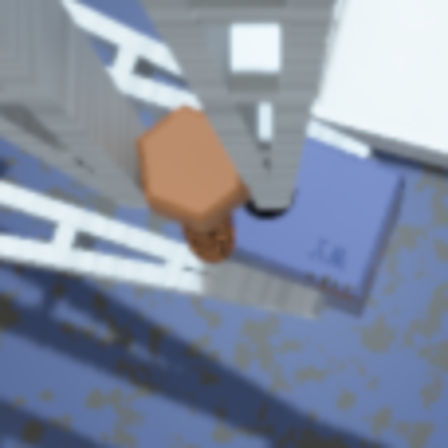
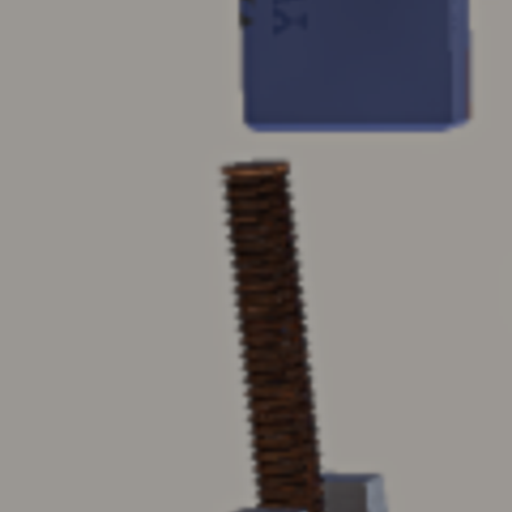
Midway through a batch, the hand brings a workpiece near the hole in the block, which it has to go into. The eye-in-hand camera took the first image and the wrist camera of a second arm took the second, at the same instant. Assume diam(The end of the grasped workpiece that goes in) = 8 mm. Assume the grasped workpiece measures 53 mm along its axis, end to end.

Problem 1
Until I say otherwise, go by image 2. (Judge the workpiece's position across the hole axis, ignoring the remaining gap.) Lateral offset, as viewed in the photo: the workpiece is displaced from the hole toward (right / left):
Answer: Left
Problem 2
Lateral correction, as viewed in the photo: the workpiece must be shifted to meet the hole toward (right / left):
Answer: Right
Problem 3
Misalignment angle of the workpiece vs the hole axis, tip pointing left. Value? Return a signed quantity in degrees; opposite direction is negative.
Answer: 4.2
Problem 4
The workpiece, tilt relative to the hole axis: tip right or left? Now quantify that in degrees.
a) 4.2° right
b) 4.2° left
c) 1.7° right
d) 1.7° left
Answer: b
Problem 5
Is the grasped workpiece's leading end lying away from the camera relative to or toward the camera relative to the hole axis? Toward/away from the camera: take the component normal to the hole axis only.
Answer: toward
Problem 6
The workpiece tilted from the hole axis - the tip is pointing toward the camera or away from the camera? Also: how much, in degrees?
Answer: toward, 3.0°
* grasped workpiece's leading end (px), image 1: [211, 240]
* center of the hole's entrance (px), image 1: [266, 191]
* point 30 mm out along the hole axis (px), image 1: [248, 151]
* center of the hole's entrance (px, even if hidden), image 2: [361, 129]
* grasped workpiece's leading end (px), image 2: [254, 164]
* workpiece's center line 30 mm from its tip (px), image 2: [283, 427]
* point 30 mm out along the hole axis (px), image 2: [366, 391]
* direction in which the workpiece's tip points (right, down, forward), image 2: [-0.06, -0.98, -0.21]
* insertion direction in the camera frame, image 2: [0.00, -0.99, -0.14]
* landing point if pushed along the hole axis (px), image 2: [253, 130]
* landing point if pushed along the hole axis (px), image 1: [214, 243]
